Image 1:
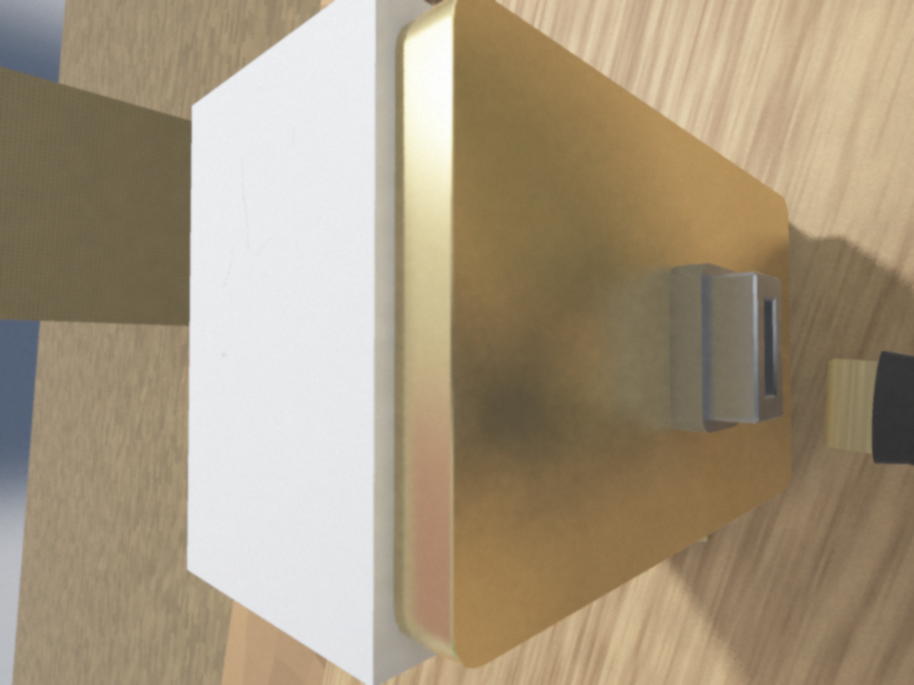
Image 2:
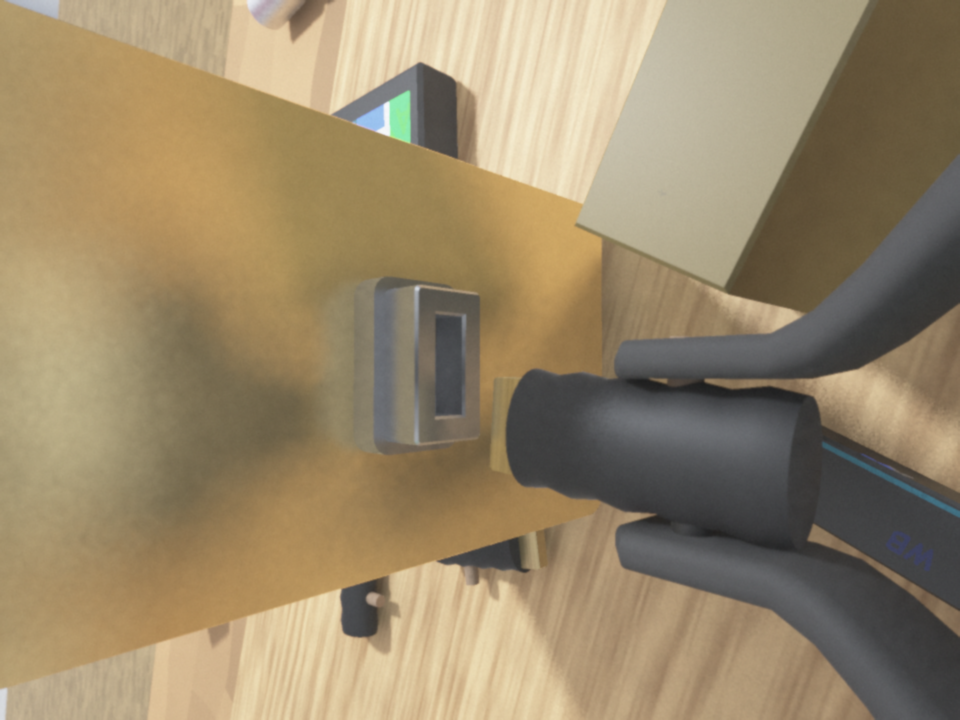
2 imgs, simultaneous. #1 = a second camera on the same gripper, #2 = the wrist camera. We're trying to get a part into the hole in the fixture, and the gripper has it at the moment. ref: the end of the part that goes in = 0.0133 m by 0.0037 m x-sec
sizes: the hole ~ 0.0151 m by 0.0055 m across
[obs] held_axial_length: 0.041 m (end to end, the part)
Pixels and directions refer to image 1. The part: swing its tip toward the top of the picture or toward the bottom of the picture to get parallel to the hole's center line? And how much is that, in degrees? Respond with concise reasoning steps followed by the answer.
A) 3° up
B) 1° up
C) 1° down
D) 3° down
Tip at (828, 401)
10 mm back along its center line: (911, 410)
If it were straight, that would be at (911, 405)
The difference has a component of 4.6 px toward the bottom of the picture
At about 7.13 px/mm, that's 4.6 / 7.13 = 0.6 mm
Its tail end leans asin(0.6 / 10) = 3° that way, so its tip points toward the top of the picture
Final answer: D
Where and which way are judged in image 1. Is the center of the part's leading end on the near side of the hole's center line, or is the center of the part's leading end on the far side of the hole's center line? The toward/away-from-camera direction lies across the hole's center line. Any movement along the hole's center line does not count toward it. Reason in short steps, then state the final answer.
Image 1: tip at (828, 401), hole at (770, 347)
Image 2: tip at (499, 422), hole at (450, 365)
Let g be the gap along the axis, d the offset away from image 1's camera, and s the offset downward in image 1
s ≈ 8.2 mm
In image 1 it looks 7.7 mm out along the axis: 0.96 g + 0.27 d - 0.01 s = 7.7
In image 2 it looks 7.0 mm out along the axis: 0.69 g + 0.73 d - 0.04 s = 7.0
Solving: g = 7.2 mm, d = 3.2 mm
Final answer: far side
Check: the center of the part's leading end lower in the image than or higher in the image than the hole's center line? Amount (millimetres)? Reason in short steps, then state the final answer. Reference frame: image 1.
Tip at (828, 401), hole at (770, 347)
Gap along the axis ≈ 7.2 mm
Pushed straight in, it lands at (776, 399)
Its miss has a component of 51.7 px toward the bottom of the picture
Scale that way ≈ 6.27 px/mm
Offset = 51.7 / 6.27 = 8.2 mm
Final answer: 8.2 mm lower
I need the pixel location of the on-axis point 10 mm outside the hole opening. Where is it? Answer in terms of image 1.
(845, 346)
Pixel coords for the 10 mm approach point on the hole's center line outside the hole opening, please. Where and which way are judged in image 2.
(500, 364)
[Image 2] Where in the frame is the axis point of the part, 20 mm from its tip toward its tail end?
(620, 442)
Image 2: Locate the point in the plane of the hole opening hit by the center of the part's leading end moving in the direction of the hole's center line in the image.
(465, 419)
